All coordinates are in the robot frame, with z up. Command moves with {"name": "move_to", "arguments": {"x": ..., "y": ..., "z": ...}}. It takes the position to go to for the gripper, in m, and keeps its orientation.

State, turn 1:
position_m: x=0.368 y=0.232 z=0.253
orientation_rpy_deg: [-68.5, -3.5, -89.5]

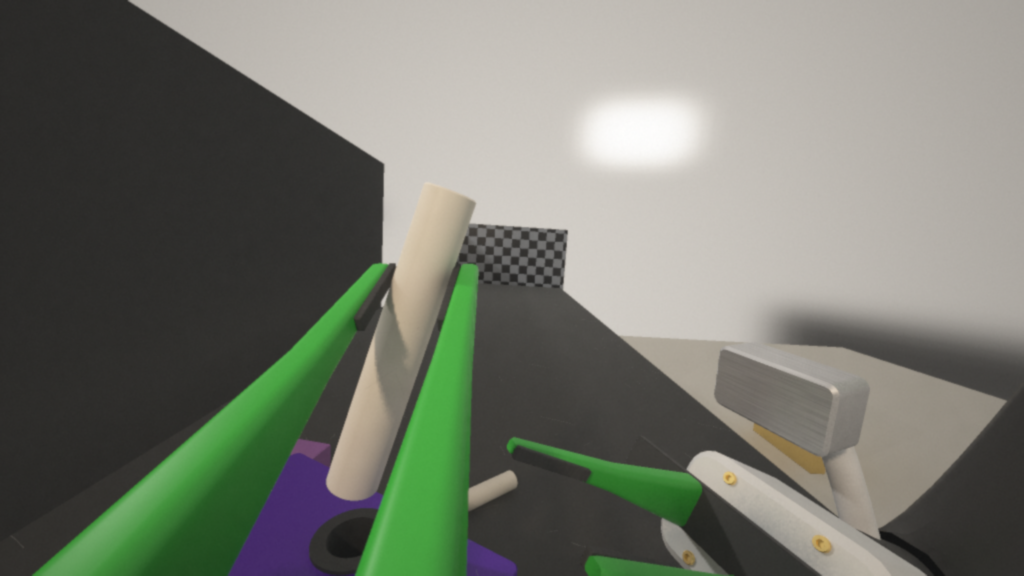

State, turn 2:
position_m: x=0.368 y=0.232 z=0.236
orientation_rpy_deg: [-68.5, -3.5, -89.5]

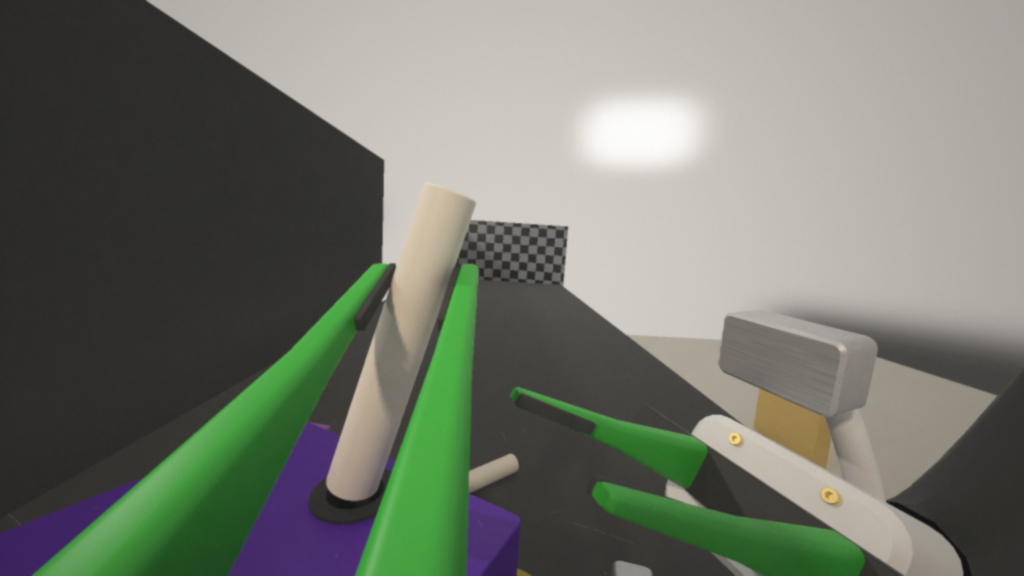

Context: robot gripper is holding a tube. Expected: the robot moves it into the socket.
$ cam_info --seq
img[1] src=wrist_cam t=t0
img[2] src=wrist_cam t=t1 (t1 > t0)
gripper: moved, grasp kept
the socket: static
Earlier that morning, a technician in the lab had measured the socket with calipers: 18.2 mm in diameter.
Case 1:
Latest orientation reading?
[-68.5, -3.5, -89.5]
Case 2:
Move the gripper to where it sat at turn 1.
{"name": "move_to", "arguments": {"x": 0.368, "y": 0.232, "z": 0.253}}
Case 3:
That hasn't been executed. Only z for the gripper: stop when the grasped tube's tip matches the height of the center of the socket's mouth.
{"name": "move_to", "arguments": {"x": 0.368, "y": 0.232, "z": 0.232}}
